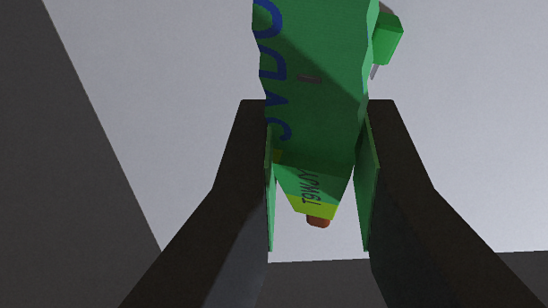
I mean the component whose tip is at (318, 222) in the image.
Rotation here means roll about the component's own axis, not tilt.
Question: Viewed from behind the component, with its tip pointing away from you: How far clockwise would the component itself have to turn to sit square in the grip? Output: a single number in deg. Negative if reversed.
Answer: -17
